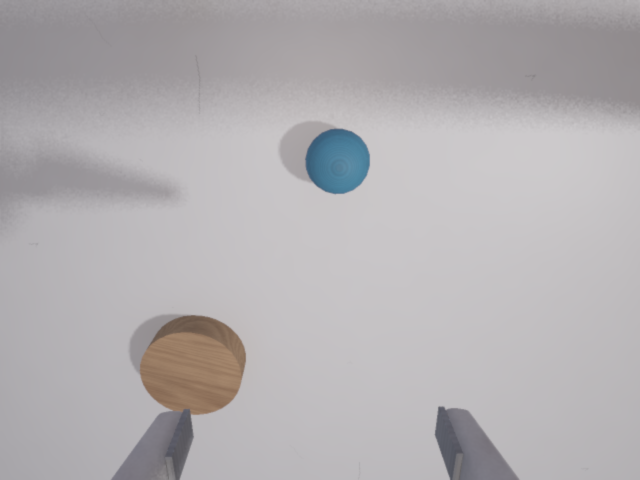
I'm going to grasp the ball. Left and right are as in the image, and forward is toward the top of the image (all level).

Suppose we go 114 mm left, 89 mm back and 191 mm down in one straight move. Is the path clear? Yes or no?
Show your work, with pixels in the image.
Path of the gripper's tip: [314, 421] to [162, 321]
Height above the table: 165 mm to -26 mm
After 192 mm, a finger hits the cylinder at [219, 342].
Answer: No
